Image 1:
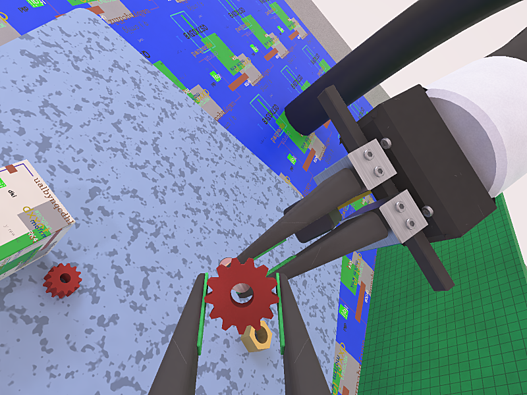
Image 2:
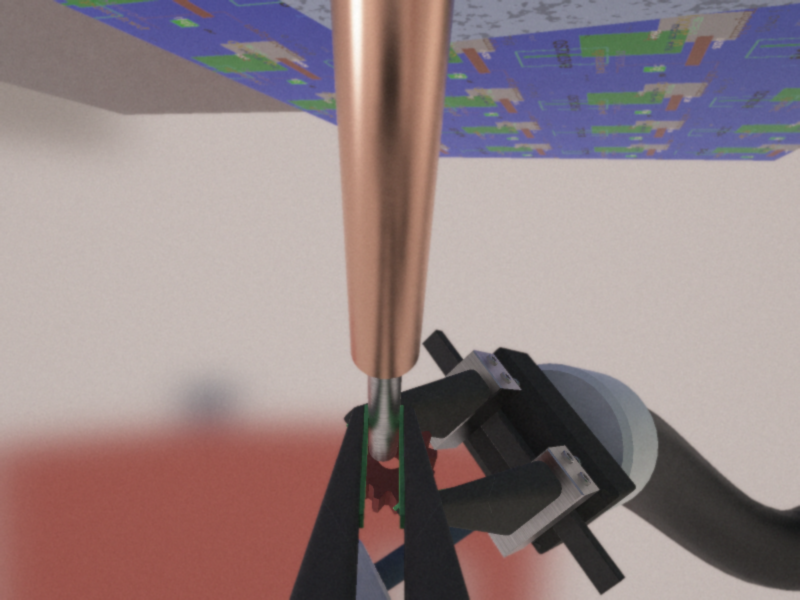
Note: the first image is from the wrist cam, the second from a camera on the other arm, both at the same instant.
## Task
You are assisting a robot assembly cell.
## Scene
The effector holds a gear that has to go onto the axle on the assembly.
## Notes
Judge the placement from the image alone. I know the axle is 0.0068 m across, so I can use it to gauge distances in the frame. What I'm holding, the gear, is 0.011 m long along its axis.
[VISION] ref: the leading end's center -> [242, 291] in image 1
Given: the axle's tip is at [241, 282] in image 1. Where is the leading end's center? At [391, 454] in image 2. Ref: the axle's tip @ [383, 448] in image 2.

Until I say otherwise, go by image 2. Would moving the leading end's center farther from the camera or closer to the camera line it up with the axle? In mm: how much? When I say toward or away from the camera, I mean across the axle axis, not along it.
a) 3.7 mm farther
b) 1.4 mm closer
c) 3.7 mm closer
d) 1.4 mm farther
b
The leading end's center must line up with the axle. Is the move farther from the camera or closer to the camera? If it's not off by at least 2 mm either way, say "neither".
neither
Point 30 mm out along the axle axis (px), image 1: [248, 291]
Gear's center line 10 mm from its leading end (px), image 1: [242, 295]
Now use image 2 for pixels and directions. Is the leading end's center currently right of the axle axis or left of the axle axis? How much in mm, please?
Right, 2.0 mm
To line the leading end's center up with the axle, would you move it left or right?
Left
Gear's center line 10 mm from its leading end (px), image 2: [389, 469]
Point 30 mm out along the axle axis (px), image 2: [382, 497]
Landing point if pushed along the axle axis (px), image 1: [240, 289]
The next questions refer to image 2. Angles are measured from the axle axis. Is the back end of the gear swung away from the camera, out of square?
Yes
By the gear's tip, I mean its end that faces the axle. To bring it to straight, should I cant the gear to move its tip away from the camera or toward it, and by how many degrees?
Tip away from the camera, 3°
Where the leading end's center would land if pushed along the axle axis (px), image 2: [391, 443]
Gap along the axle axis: 6.0 mm
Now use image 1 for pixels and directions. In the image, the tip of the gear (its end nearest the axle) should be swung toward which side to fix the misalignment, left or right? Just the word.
left
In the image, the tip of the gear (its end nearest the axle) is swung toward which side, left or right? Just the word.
right
